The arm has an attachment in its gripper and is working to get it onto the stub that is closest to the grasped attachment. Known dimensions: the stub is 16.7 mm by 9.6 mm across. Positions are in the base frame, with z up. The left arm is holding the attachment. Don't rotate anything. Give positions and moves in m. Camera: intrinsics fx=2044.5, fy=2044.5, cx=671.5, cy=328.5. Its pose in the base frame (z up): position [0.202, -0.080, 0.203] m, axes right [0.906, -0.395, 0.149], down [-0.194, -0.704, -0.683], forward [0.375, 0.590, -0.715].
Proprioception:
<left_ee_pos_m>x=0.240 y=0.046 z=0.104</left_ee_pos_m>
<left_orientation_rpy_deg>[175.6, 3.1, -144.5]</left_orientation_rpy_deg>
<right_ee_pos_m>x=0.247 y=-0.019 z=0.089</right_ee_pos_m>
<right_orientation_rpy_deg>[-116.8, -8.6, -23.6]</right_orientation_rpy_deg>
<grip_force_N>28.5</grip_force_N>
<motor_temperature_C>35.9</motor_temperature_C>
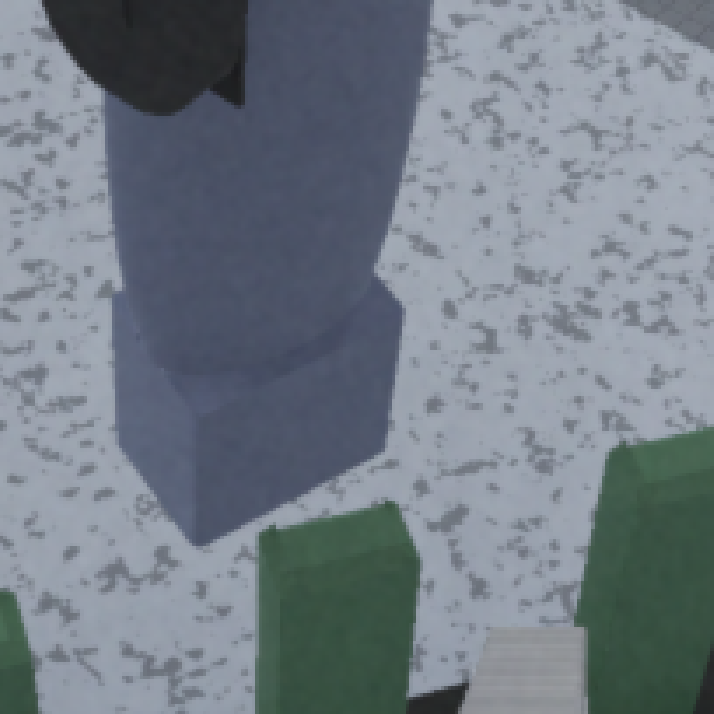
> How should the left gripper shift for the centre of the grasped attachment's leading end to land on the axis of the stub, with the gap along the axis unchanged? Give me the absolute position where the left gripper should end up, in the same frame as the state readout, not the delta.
x=0.251 y=0.048 z=0.104
